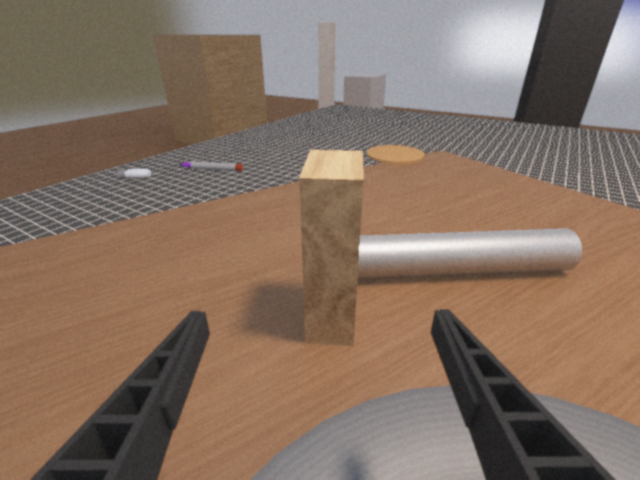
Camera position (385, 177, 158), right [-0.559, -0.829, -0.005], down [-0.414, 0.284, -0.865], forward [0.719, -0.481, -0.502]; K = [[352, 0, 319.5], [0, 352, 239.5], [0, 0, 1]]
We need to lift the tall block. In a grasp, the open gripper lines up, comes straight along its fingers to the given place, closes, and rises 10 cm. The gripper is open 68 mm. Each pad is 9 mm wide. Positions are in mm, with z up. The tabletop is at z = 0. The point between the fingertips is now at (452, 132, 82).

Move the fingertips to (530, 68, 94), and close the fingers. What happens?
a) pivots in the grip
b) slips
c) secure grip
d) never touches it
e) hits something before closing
c
